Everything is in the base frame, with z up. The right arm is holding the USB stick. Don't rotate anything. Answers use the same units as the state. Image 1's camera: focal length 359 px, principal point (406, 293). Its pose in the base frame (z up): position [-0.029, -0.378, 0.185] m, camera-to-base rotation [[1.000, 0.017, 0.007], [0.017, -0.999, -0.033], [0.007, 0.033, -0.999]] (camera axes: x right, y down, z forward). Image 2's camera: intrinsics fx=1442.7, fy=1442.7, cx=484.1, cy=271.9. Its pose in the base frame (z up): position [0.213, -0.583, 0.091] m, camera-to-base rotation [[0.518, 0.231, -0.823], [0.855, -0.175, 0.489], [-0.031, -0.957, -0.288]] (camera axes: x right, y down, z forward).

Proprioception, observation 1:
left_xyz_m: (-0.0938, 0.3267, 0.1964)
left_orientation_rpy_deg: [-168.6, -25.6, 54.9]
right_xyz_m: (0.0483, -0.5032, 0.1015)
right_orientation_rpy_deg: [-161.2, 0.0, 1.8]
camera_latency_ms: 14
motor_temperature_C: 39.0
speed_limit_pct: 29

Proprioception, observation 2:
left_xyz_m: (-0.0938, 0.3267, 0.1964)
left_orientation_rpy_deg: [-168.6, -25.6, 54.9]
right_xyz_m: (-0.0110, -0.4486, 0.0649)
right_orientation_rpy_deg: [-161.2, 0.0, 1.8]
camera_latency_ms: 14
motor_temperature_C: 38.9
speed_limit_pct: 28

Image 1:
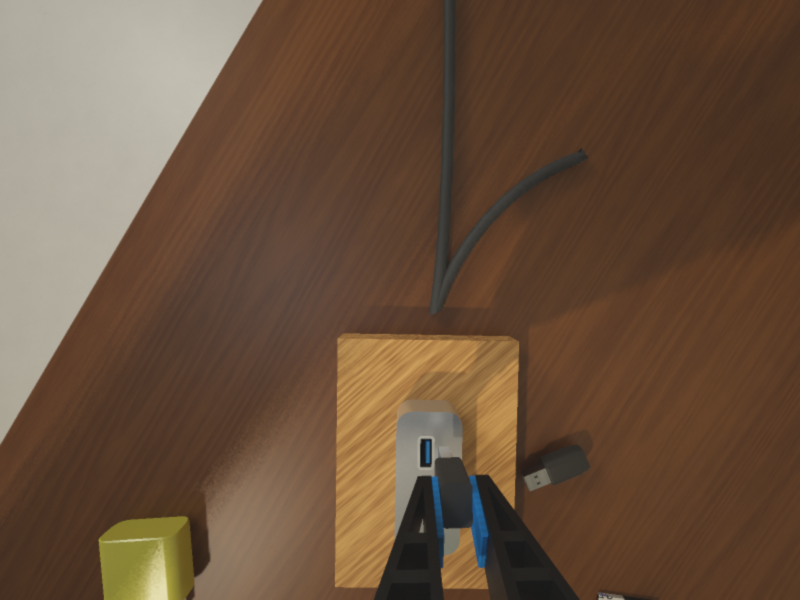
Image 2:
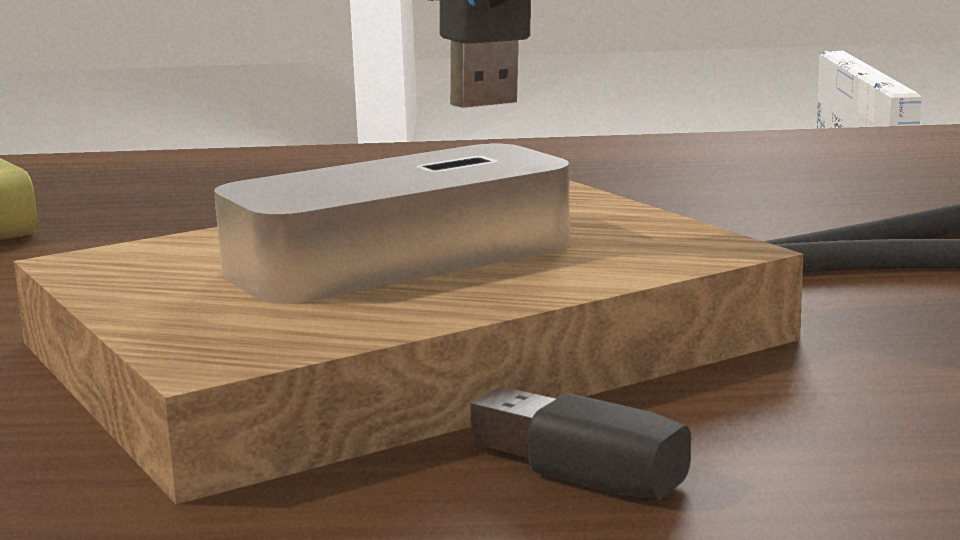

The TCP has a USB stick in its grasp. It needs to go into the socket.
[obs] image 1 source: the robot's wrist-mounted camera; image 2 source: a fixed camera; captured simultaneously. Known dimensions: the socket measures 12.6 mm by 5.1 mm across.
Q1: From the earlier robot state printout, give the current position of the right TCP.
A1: (-0.0110, -0.4486, 0.0649)
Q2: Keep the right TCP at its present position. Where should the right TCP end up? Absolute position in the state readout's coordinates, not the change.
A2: (-0.0110, -0.4486, 0.0649)
